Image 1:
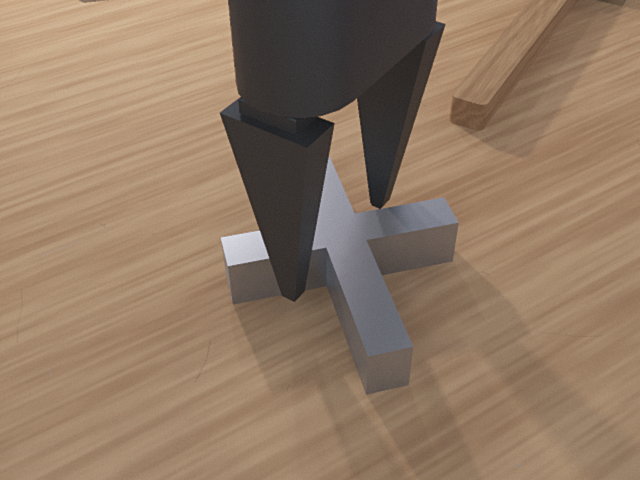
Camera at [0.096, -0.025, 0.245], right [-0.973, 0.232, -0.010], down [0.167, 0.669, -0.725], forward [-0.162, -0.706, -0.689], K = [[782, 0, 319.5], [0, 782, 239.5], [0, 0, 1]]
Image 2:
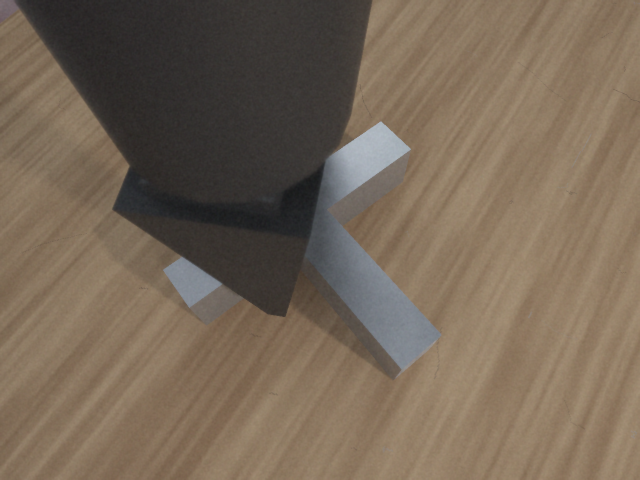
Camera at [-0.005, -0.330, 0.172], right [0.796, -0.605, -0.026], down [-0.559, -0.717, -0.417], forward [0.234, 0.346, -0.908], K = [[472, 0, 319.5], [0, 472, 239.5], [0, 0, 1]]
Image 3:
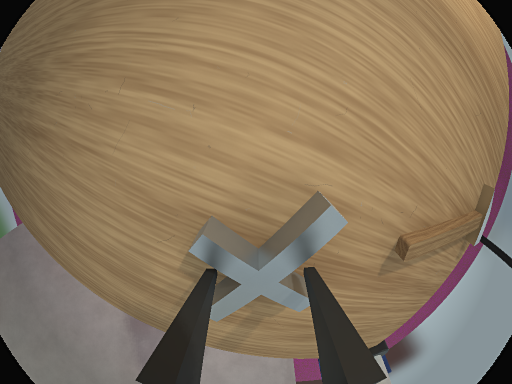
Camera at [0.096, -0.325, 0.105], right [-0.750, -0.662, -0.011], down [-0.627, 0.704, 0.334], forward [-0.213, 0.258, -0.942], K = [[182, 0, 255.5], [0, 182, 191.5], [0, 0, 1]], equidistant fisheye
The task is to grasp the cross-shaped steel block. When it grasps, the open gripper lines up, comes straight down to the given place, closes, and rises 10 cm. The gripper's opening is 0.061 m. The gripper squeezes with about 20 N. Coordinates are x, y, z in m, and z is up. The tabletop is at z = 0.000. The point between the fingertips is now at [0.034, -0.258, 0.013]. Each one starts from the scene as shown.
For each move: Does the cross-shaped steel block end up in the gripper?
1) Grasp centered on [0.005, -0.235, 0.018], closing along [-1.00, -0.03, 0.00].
No.
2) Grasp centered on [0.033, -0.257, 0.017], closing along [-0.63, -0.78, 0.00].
Yes.
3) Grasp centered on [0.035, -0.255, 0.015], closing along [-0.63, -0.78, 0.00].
Yes.
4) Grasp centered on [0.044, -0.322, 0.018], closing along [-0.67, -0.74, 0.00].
No.
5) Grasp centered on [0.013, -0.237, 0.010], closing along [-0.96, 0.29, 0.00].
No.
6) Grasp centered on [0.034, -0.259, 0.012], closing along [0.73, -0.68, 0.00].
Yes.
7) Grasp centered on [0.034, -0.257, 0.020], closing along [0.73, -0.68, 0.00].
Yes.
